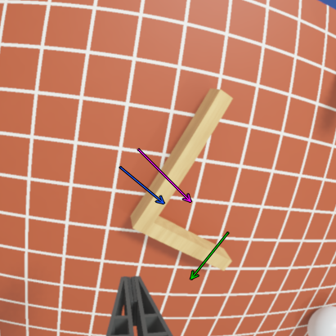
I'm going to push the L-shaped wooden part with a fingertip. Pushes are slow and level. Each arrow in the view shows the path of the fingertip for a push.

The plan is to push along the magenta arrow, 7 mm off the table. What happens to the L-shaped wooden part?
It slides along with almost no turn.
